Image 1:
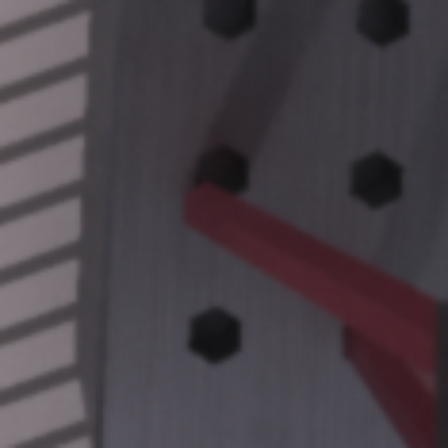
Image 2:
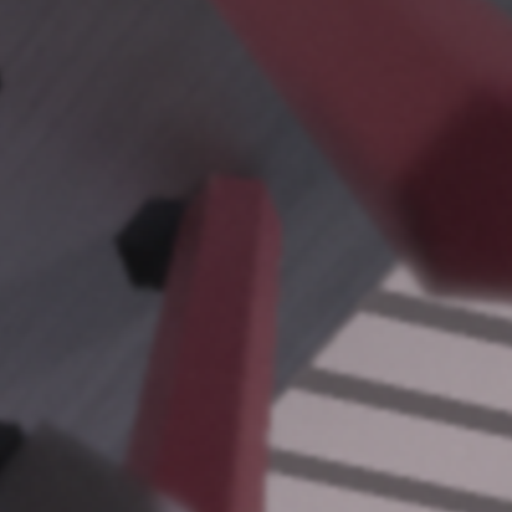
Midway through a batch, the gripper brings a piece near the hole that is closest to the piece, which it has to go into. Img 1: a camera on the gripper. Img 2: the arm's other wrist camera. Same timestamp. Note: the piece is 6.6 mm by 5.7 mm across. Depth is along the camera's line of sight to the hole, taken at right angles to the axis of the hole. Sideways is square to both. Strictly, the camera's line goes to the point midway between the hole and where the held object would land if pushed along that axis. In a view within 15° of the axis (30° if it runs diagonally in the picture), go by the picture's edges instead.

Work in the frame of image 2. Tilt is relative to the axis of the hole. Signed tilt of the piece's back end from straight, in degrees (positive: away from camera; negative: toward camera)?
-8.1°
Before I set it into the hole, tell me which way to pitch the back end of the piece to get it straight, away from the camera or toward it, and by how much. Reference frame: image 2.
Away from the camera by 8.1°
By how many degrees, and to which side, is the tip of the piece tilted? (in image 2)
9.0° to the right
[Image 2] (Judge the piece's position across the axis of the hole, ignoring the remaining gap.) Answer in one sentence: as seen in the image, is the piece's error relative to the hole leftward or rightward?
Its error is rightward.
